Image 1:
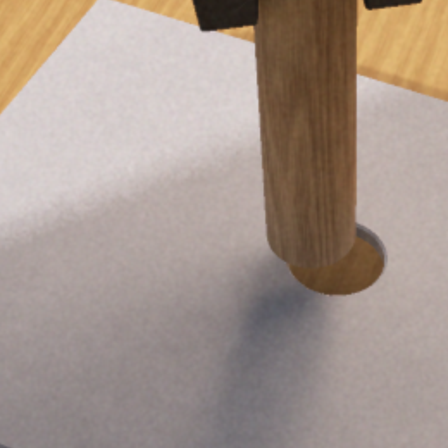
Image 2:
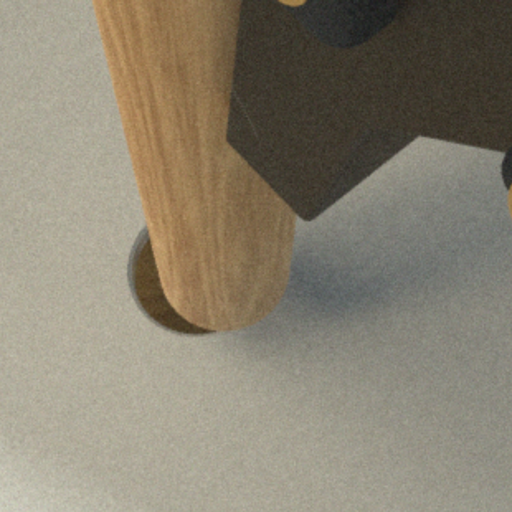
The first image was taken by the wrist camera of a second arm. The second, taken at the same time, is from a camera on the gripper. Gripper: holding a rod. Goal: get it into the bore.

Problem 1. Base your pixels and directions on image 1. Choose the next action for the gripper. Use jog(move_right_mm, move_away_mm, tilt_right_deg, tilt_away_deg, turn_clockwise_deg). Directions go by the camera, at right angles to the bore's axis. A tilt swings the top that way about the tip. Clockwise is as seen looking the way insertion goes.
jog(4.0, 2.1, 2, 4, 0)
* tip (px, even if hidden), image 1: [311, 235]
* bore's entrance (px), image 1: [336, 256]
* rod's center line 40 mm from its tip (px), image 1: [305, 51]
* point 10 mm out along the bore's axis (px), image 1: [338, 213]
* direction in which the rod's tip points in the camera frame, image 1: [0.07, 0.68, 0.73]
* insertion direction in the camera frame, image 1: [0.03, 0.72, 0.69]
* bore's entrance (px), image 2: [197, 268]
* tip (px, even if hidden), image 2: [224, 270]
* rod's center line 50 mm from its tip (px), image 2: [211, 36]
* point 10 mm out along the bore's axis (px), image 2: [187, 238]
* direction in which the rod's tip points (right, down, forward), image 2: [0.06, 0.19, 0.98]
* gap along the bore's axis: 7 mm
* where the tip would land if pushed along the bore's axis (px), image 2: [229, 289]
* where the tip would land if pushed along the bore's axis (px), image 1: [310, 265]
